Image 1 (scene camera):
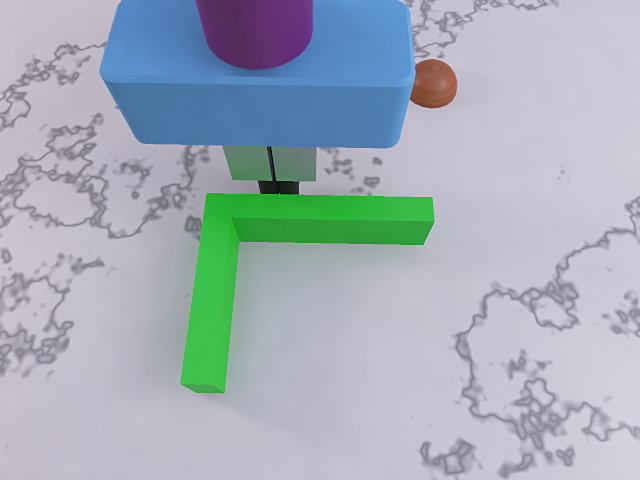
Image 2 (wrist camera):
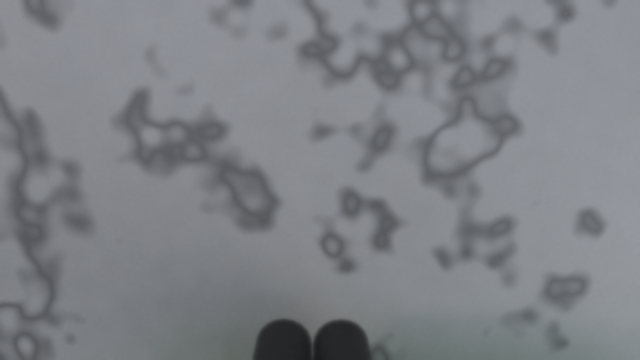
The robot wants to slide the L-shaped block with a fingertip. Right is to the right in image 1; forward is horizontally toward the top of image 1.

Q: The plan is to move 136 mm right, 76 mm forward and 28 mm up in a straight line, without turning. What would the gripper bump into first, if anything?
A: Nothing
